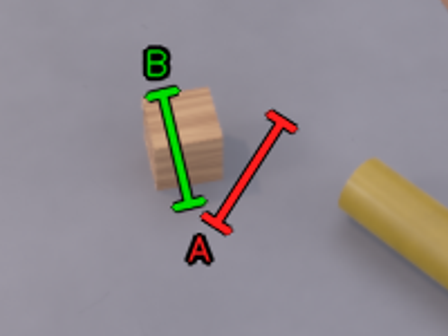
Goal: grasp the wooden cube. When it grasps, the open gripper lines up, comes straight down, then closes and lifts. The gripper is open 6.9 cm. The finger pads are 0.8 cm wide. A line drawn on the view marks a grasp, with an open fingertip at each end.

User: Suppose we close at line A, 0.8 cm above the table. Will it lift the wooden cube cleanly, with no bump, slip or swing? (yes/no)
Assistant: no
